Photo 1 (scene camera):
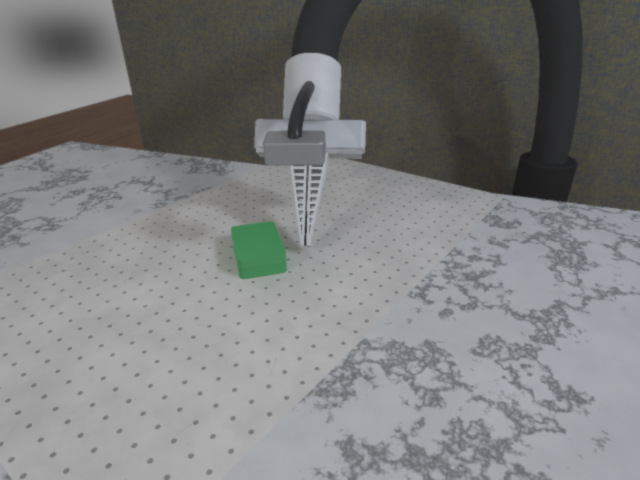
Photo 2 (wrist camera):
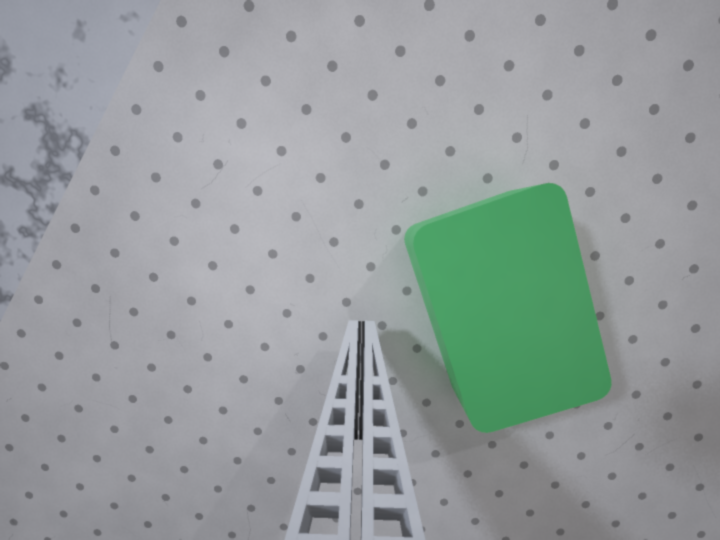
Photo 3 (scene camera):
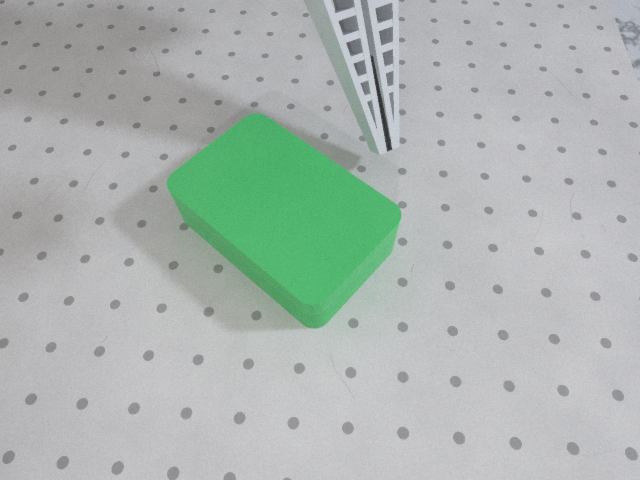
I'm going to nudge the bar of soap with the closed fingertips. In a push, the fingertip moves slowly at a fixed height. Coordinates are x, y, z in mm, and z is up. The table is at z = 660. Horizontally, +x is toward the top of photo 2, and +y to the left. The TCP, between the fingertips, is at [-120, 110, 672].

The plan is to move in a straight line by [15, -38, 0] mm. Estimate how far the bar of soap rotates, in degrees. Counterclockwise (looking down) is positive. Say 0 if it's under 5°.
-11
